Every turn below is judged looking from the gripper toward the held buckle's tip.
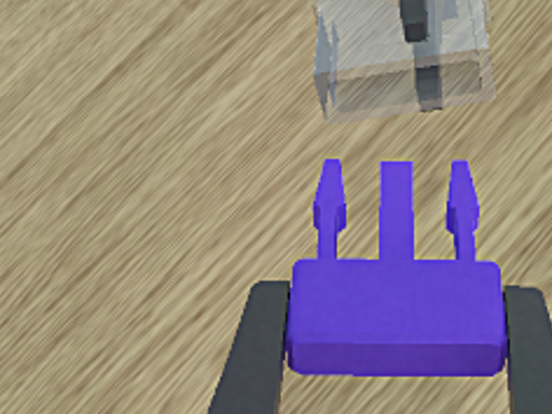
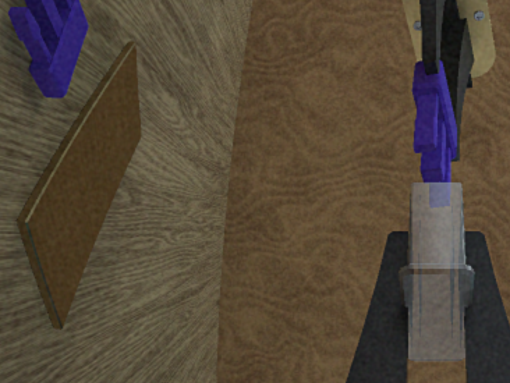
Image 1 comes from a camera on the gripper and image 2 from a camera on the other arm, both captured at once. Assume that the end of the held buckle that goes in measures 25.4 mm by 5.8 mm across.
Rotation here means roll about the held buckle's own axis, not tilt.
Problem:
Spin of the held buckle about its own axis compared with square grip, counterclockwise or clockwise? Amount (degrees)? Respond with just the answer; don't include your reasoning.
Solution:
0.1° clockwise
